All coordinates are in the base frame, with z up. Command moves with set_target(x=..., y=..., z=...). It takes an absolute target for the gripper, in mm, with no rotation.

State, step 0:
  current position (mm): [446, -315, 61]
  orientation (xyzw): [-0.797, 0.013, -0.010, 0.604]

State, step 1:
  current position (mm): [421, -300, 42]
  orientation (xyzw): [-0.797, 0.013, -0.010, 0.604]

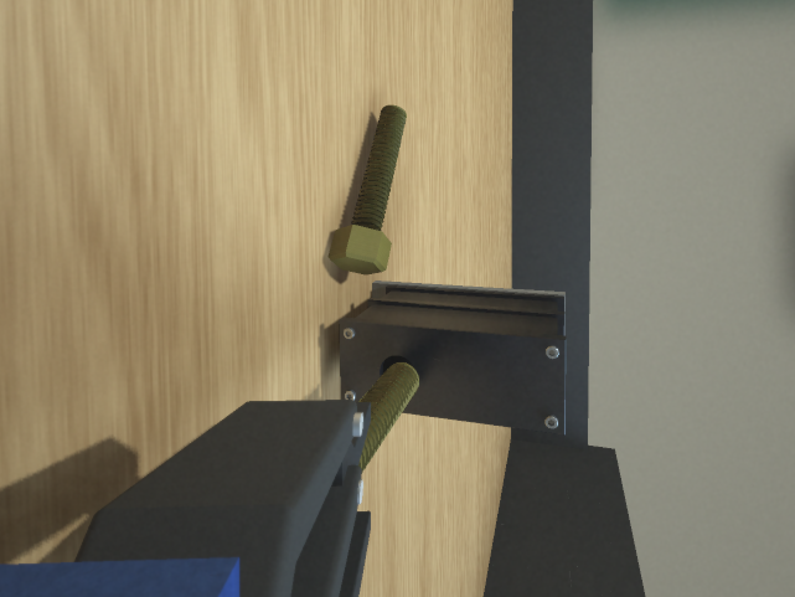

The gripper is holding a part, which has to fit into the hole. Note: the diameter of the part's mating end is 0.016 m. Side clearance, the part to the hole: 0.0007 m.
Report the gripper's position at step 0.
[446, -315, 61]

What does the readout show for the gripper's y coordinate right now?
-300
